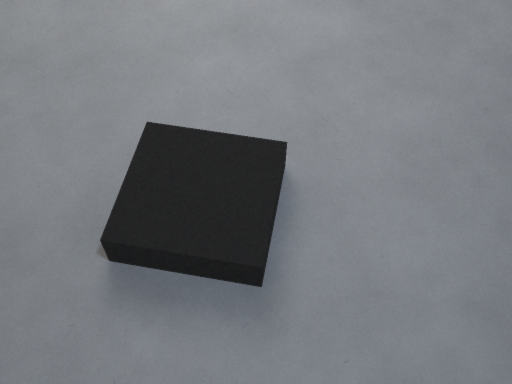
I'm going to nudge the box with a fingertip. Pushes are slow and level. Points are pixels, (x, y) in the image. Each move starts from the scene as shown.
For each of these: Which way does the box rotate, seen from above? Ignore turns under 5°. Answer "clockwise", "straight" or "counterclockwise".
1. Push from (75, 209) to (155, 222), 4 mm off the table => counterclockwise
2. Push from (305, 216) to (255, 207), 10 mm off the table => straight
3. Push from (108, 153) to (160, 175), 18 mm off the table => straight
